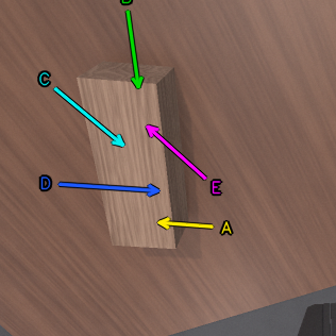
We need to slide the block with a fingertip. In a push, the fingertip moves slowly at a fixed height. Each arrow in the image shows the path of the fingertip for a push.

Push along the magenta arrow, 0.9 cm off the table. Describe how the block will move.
It slides, and turns counterclockwise by about 20° (seen from above).
